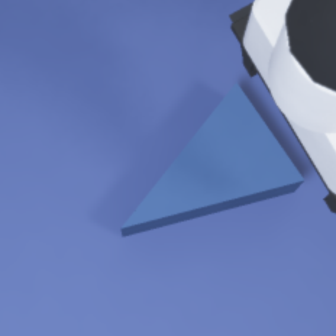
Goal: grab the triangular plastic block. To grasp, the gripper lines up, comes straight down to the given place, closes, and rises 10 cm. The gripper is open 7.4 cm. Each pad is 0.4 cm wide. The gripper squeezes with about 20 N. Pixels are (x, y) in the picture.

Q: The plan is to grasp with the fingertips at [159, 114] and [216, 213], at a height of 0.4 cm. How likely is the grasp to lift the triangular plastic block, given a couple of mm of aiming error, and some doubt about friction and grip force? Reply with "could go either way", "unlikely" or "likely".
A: could go either way
